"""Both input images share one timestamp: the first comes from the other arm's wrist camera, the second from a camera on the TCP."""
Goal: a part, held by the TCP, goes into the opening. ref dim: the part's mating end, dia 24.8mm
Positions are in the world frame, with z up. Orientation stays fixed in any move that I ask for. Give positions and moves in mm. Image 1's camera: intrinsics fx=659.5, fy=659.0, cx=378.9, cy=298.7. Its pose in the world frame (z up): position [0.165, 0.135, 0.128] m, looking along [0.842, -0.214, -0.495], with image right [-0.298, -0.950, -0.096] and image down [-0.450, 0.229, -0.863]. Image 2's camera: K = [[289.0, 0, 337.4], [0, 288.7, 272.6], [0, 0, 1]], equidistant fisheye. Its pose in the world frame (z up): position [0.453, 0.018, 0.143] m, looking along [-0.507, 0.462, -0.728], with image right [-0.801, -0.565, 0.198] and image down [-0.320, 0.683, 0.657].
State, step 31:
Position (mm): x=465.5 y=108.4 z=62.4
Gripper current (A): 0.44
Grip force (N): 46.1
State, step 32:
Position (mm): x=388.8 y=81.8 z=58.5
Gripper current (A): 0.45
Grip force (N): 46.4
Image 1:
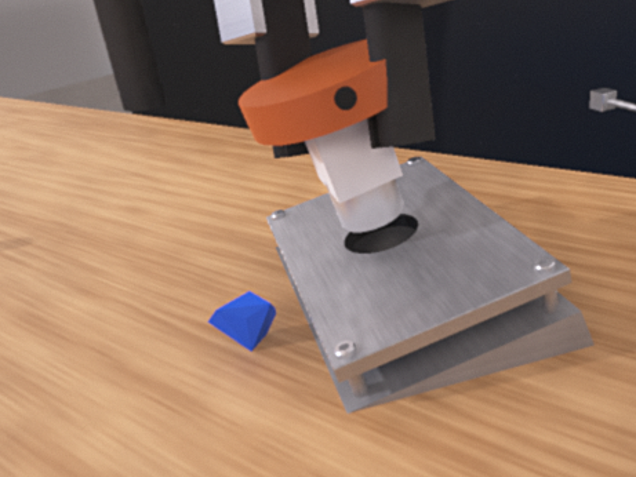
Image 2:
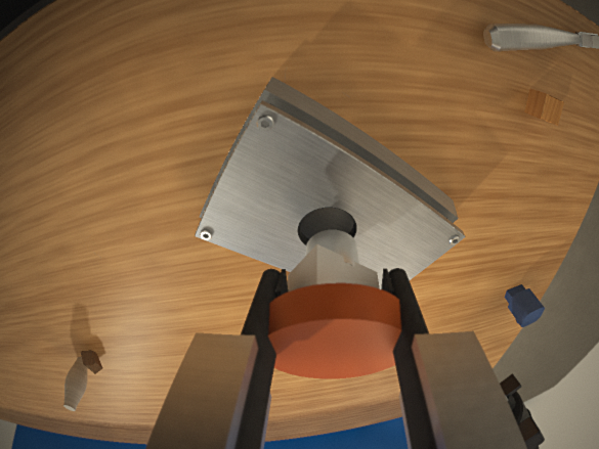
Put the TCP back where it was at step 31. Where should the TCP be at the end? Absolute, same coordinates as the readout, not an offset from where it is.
x=465.5 y=108.4 z=62.4
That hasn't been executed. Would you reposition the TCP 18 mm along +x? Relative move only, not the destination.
x=18.0 y=0.0 z=0.0
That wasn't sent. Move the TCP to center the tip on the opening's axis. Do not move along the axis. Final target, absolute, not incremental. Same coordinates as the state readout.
x=391.5 y=80.5 z=58.7
